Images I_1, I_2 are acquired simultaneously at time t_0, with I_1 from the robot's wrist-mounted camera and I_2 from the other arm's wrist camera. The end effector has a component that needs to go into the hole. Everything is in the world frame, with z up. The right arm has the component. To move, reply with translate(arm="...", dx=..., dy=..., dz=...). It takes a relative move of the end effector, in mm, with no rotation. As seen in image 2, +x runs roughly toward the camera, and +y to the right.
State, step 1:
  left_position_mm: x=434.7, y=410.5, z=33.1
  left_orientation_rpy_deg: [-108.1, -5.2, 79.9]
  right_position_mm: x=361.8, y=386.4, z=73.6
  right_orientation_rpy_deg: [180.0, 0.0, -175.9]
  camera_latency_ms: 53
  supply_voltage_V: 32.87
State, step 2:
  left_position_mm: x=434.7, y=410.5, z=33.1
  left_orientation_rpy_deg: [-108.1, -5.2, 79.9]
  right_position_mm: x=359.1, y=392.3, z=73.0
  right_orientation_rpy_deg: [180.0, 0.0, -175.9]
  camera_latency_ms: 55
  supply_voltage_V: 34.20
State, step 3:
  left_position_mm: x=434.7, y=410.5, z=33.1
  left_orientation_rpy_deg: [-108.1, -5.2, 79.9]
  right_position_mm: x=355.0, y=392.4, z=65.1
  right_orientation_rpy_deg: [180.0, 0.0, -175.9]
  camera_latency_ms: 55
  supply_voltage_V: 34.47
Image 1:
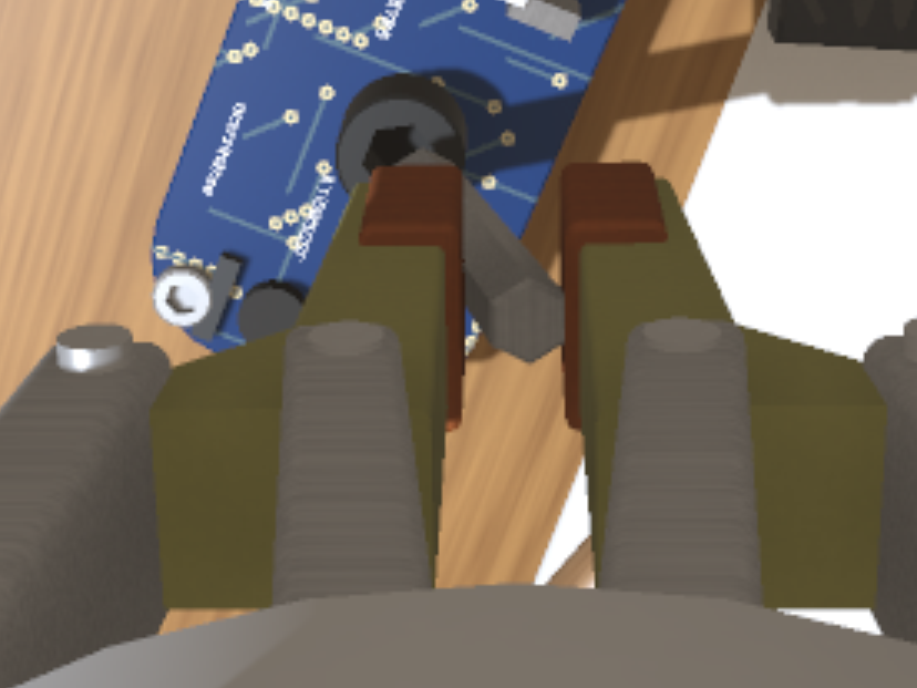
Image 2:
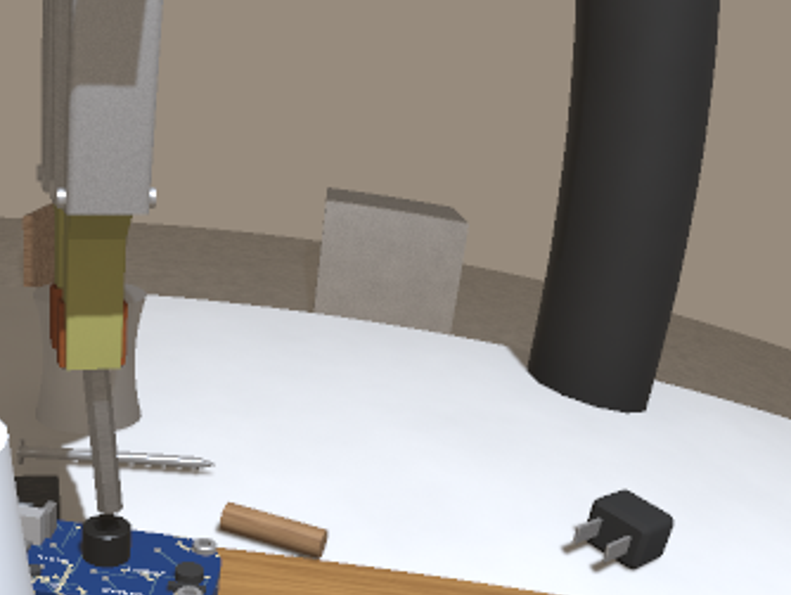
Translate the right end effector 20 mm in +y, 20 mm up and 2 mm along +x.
translate(arm="right", dx=2.0, dy=20.0, dz=20.0)
